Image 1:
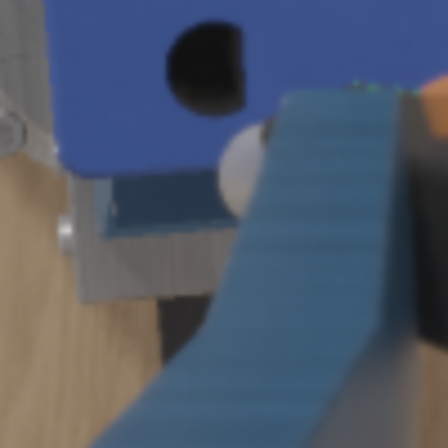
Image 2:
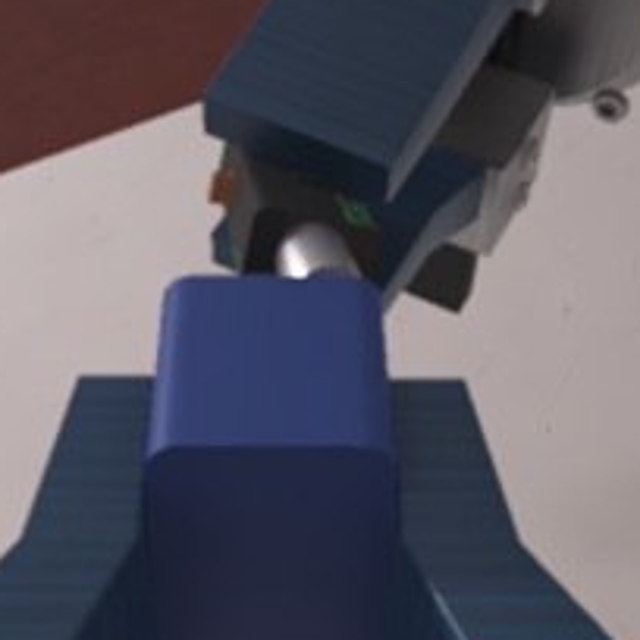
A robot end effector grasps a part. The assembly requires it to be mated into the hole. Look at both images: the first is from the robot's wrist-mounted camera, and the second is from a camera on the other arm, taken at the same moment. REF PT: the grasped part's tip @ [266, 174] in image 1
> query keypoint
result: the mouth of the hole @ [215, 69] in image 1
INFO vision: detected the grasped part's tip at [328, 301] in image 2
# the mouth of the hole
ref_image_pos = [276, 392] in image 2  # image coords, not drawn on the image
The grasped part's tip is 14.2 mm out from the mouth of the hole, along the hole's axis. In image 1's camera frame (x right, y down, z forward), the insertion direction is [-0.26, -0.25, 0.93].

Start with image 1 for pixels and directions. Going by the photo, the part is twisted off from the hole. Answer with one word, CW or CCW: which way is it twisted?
CCW

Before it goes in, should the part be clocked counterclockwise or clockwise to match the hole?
clockwise

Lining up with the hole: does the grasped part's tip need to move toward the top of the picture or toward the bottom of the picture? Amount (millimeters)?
Up, 4.5 mm

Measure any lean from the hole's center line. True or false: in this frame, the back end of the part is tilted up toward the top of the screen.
True

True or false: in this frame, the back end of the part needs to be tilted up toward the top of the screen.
False

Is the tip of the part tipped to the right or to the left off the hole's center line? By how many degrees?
Left, 17.1°

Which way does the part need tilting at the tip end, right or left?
Right
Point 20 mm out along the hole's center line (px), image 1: [241, 129]
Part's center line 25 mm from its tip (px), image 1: [442, 220]
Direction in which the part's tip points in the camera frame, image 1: [-0.53, -0.11, 0.84]
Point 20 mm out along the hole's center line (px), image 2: [276, 243]
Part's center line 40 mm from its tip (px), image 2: [279, 179]
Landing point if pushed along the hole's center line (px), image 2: [333, 411]
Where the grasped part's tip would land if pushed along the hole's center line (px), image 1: [245, 128]

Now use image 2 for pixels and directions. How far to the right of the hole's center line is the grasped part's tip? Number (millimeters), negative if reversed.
4.5

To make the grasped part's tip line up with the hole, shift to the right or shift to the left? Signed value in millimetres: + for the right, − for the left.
-4.5
